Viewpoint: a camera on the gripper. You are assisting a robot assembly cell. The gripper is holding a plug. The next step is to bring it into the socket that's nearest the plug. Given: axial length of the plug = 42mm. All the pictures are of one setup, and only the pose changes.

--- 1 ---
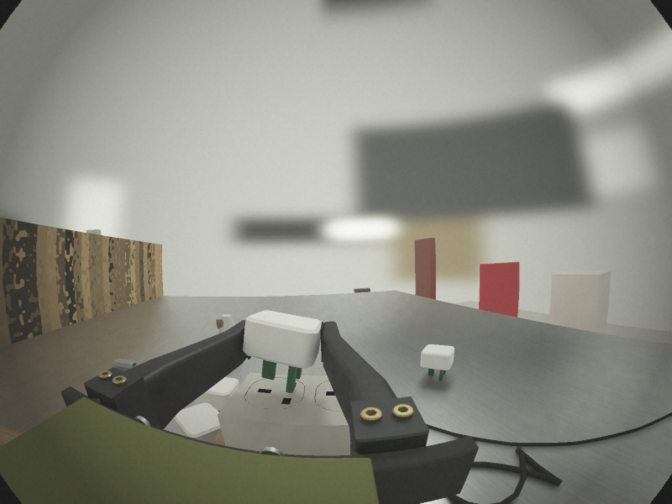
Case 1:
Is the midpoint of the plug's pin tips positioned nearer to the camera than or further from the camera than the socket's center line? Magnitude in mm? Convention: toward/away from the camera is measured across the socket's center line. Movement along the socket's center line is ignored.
Nearer, 4.5 mm

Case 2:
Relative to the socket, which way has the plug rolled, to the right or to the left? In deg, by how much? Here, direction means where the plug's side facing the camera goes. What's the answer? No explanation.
Left, 3.2 degrees

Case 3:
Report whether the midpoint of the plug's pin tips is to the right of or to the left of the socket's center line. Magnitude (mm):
Right, 3.3 mm
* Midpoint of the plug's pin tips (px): (279, 380)

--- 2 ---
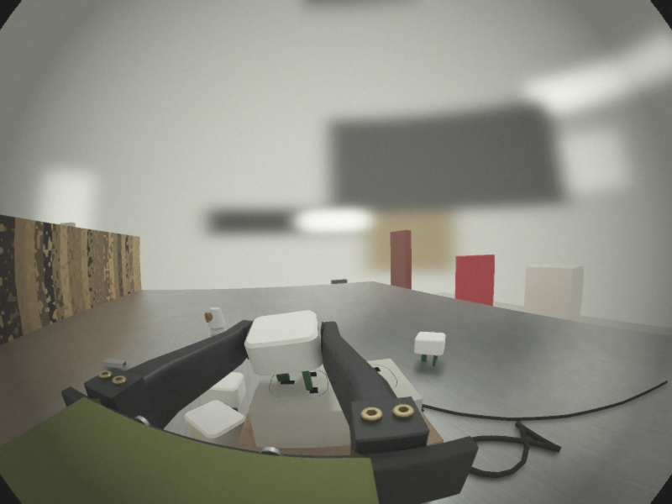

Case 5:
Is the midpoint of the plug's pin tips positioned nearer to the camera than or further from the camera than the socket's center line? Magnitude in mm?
Further, 1.4 mm

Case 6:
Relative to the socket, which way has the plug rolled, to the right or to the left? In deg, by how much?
Left, 0.3 degrees

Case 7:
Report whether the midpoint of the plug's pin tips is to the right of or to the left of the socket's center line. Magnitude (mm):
Left, 2.3 mm
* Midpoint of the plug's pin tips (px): (295, 378)

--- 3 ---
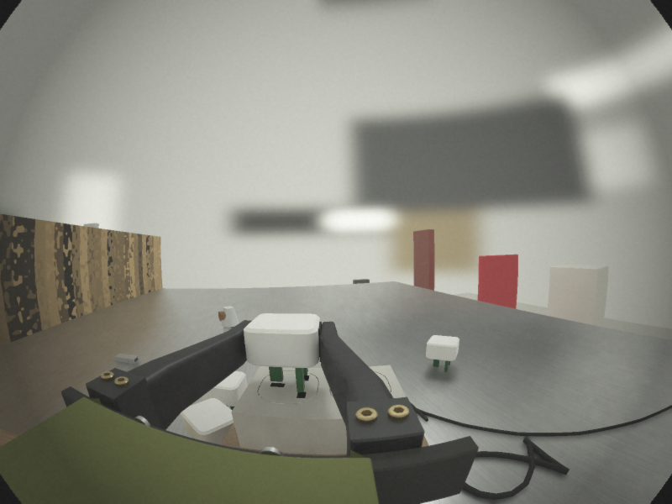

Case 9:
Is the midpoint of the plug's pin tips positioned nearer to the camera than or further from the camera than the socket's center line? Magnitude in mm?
0.0 mm

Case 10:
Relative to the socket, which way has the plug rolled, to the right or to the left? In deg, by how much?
0.0 degrees

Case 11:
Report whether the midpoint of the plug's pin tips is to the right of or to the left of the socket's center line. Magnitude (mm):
0.0 mm
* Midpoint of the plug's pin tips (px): (288, 381)

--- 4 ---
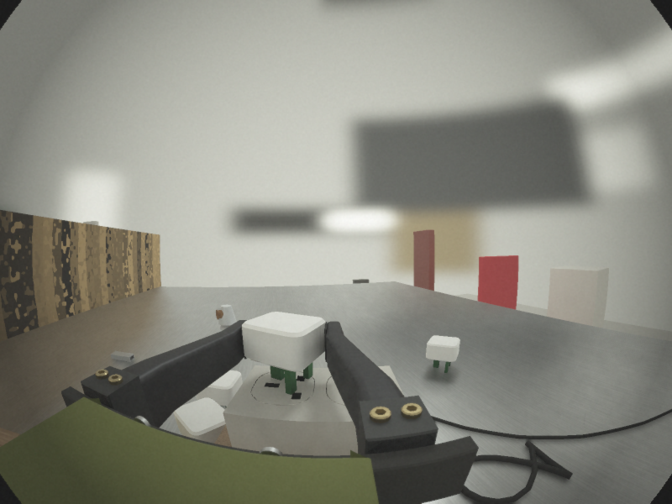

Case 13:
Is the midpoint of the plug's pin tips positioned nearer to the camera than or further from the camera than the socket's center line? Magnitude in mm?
Further, 5.7 mm

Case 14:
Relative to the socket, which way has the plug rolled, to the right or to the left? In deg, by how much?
Left, 21.7 degrees

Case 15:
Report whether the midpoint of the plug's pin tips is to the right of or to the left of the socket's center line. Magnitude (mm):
Right, 2.6 mm
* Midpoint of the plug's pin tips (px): (287, 380)

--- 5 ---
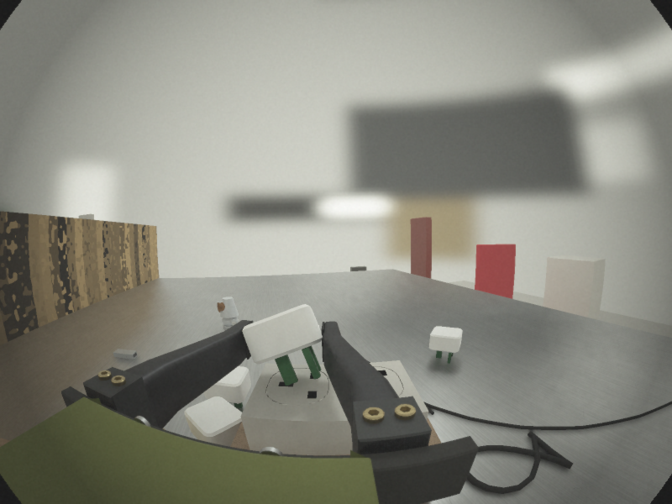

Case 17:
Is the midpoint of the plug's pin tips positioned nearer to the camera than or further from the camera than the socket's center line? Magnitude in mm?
Nearer, 3.3 mm

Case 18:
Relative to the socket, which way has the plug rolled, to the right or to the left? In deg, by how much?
Right, 5.4 degrees

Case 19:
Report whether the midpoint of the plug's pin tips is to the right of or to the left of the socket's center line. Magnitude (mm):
Right, 3.8 mm
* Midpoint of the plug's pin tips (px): (303, 379)

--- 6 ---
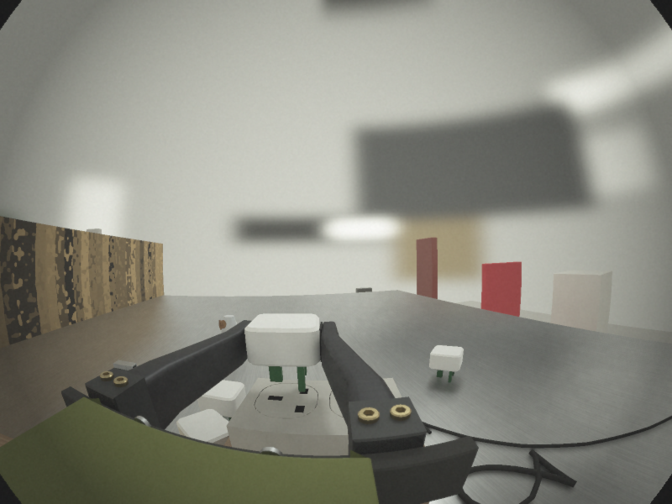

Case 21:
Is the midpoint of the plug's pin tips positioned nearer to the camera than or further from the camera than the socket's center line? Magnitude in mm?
Further, 7.5 mm

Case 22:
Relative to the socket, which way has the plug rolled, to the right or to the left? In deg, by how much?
Right, 4.3 degrees

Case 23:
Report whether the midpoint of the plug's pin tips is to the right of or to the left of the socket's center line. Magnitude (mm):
Right, 1.9 mm
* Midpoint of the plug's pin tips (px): (288, 381)

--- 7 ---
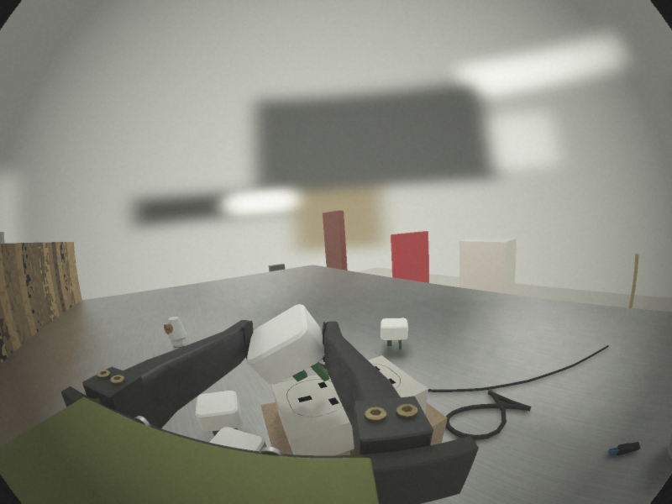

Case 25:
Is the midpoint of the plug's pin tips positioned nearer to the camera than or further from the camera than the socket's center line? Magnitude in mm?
Nearer, 0.1 mm

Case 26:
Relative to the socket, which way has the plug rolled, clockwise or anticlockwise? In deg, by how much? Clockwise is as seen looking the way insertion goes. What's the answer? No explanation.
Clockwise, 14.8 degrees

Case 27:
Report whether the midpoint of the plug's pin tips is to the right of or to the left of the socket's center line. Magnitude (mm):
Right, 0.1 mm
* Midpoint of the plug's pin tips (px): (312, 373)

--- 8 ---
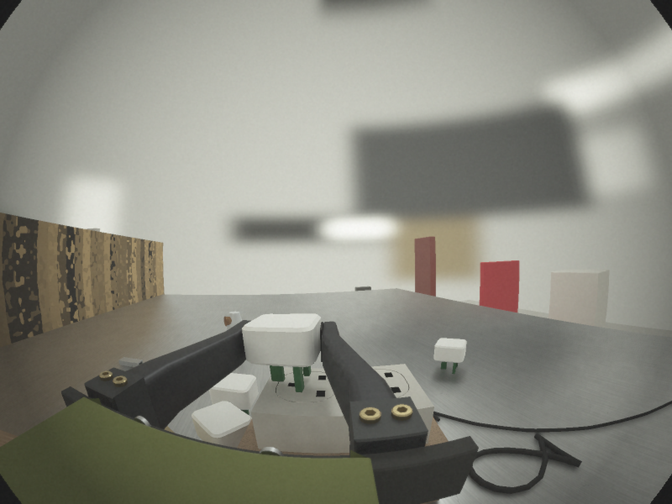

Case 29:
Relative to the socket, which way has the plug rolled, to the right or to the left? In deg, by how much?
Left, 5.9 degrees

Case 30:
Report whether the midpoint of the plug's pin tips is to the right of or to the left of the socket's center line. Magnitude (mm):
Left, 10.8 mm
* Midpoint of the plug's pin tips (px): (289, 381)
